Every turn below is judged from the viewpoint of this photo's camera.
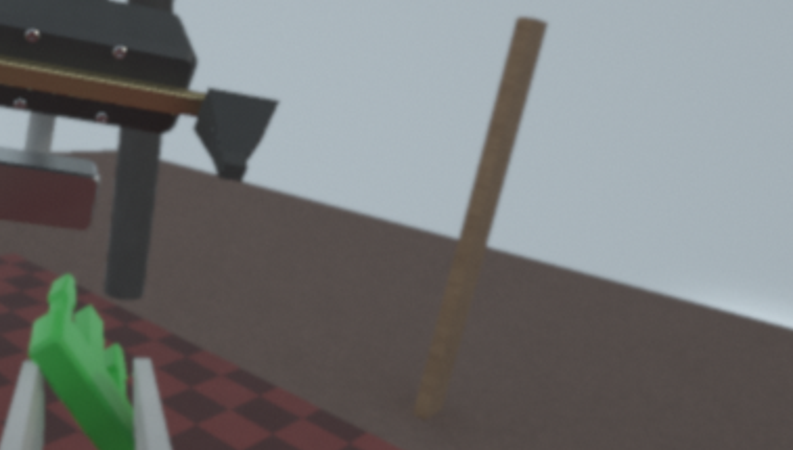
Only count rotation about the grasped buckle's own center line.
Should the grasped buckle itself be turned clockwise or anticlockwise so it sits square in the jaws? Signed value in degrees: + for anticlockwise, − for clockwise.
-31.1
